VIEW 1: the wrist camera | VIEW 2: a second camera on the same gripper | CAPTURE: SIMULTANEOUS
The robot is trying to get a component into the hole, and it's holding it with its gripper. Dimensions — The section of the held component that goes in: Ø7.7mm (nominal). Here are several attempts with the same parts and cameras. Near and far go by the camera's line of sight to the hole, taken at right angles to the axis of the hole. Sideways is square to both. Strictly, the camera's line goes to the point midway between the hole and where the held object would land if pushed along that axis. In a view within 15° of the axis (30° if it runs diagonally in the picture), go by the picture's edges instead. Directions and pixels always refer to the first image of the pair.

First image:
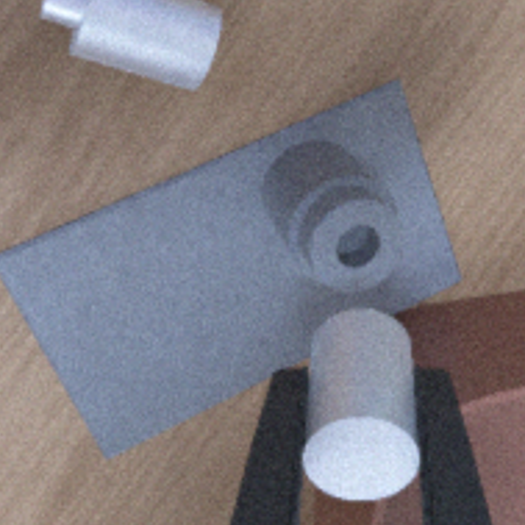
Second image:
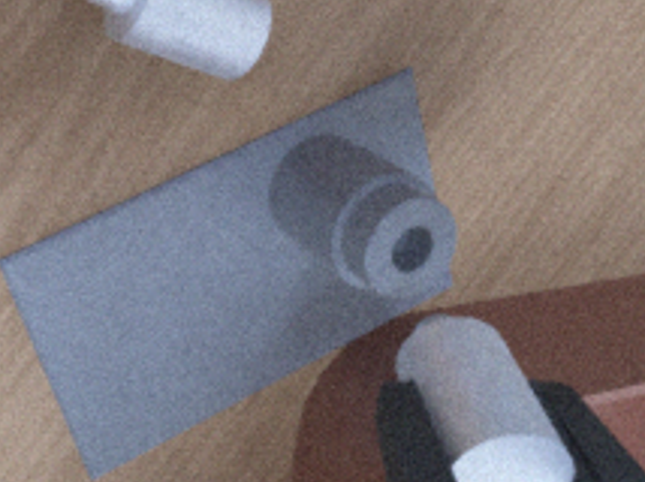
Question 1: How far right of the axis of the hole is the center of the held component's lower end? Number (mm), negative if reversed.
-8
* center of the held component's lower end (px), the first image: (361, 322)
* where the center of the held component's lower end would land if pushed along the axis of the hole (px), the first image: (339, 290)

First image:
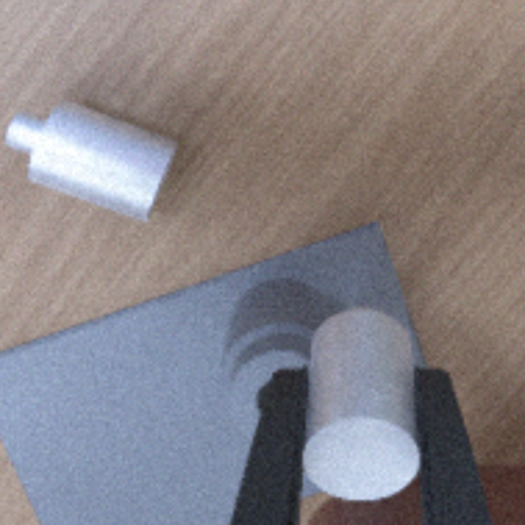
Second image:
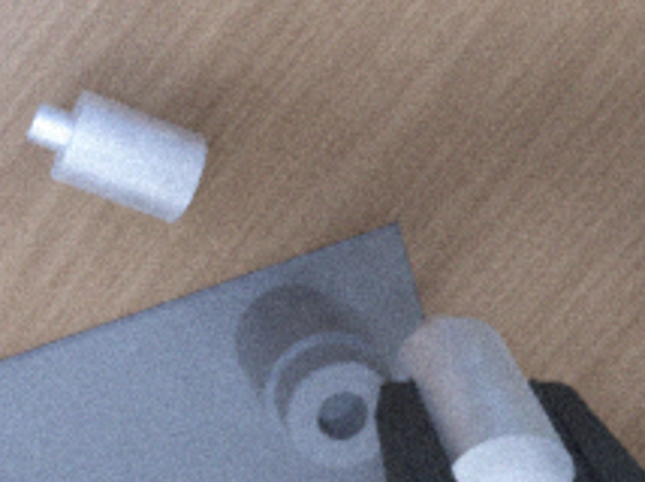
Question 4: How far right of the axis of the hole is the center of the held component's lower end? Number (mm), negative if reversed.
16
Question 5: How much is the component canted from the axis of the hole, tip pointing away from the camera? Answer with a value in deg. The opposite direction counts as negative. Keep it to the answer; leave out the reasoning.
-16
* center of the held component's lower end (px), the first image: (361, 322)
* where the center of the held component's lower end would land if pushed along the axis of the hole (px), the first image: (360, 319)

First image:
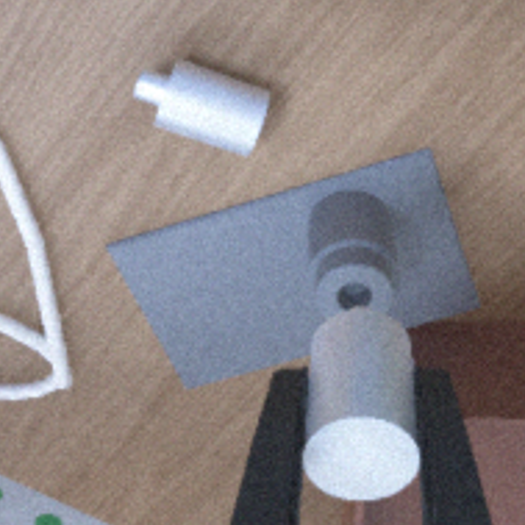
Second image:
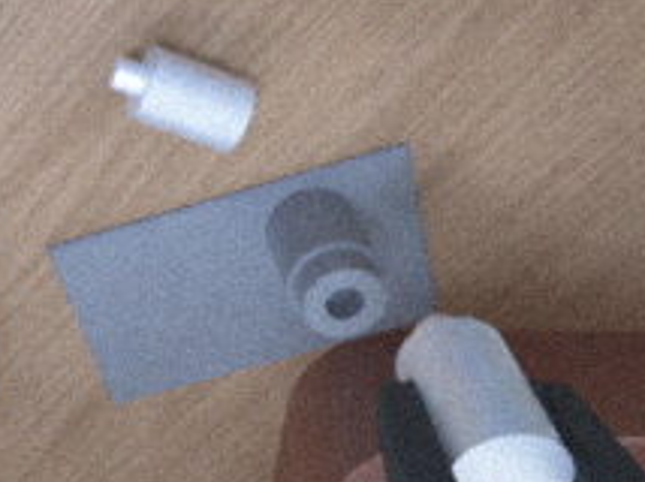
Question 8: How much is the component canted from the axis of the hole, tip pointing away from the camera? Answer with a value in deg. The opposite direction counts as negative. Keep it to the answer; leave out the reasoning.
0
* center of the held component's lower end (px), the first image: (361, 322)
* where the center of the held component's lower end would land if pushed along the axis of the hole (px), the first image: (351, 194)

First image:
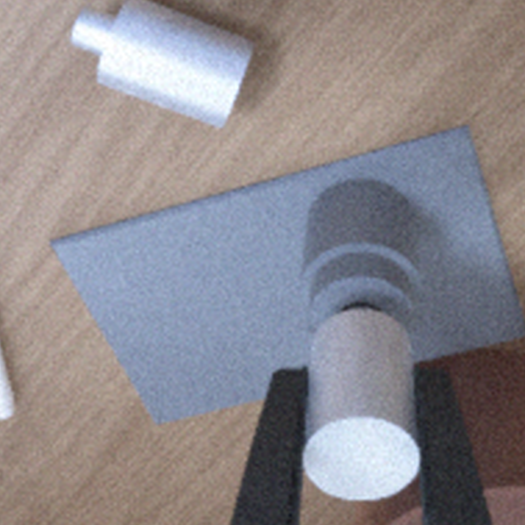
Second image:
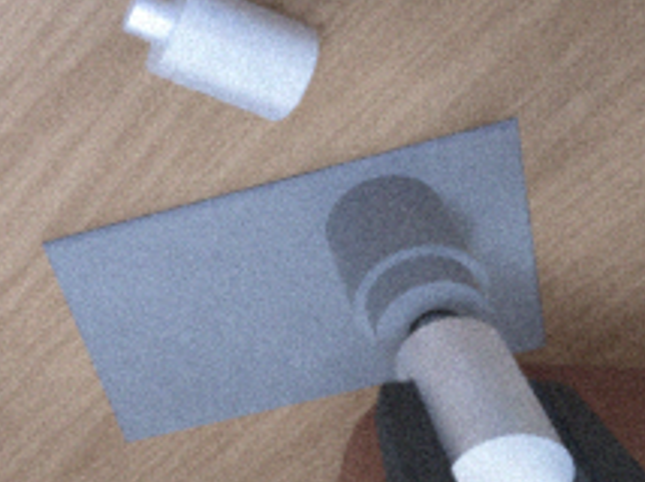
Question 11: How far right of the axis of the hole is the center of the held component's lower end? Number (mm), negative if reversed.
0
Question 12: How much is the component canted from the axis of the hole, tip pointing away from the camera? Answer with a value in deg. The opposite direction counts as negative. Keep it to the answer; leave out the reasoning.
0
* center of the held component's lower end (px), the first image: (361, 322)
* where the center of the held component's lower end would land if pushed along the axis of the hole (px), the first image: (361, 321)
